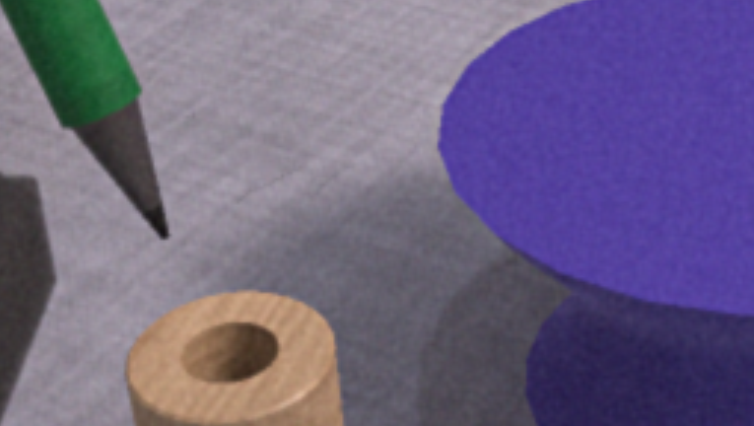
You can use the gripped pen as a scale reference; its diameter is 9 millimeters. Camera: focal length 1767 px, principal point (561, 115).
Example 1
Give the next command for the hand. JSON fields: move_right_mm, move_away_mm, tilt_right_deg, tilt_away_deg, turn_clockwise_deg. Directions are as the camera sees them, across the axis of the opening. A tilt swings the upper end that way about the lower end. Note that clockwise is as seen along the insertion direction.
{"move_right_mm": 4.8, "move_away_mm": -4.0, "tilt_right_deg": 16, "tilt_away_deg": -16, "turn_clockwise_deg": 0}
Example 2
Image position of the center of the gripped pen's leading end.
(165, 237)
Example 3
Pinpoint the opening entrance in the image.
(230, 352)
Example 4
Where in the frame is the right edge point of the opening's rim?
(278, 343)
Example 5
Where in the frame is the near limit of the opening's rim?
(235, 382)
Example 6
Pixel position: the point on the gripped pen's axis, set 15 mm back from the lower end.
(104, 113)
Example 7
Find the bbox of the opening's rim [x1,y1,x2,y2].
[180, 322, 279, 383]
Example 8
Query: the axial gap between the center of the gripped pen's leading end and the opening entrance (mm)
13.5
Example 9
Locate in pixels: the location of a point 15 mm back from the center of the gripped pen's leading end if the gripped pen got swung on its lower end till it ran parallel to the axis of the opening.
(145, 117)
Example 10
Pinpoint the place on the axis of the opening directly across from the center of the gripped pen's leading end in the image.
(215, 251)
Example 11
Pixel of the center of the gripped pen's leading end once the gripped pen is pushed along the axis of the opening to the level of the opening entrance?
(182, 338)
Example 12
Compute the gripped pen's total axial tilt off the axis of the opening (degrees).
22
